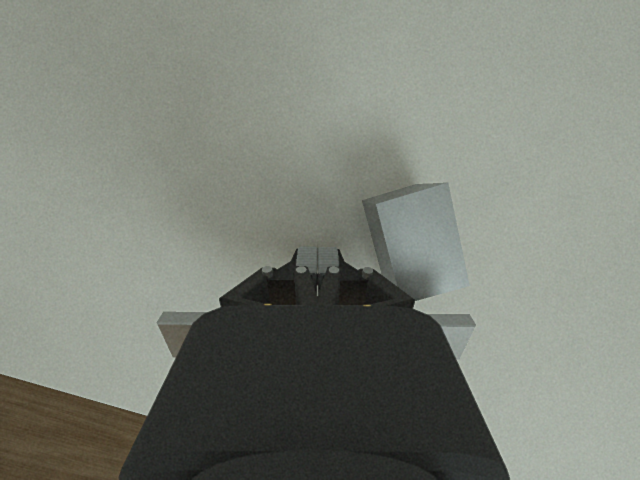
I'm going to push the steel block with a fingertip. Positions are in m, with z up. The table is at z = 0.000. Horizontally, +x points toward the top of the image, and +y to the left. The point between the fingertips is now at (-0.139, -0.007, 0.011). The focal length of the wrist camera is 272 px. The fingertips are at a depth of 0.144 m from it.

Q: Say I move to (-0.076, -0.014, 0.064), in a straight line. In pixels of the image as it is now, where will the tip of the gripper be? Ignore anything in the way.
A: (340, 103)

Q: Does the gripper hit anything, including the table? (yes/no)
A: no
